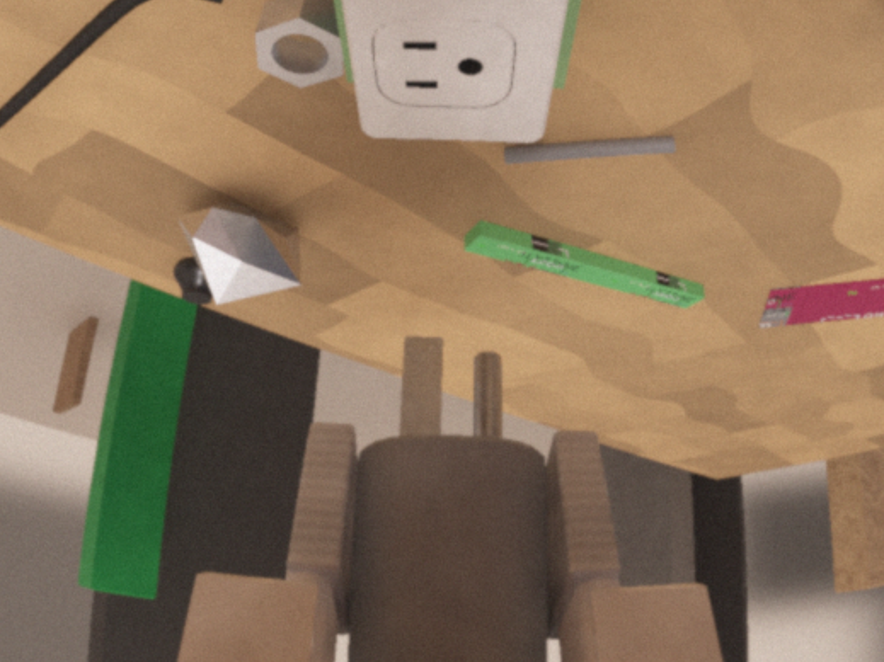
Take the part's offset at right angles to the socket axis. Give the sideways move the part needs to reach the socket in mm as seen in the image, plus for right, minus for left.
-4 mm

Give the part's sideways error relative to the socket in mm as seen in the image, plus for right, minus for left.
+4 mm

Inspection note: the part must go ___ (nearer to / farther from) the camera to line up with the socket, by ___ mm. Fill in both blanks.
Farther from, 3 mm

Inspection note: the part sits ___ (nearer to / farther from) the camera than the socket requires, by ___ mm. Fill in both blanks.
Nearer to, 3 mm

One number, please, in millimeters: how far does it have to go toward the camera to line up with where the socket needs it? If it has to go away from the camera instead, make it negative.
-3 mm

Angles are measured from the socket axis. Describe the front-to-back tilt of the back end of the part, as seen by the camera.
Leaning toward the camera

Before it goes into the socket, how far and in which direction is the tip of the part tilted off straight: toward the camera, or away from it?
3.3° away from the camera
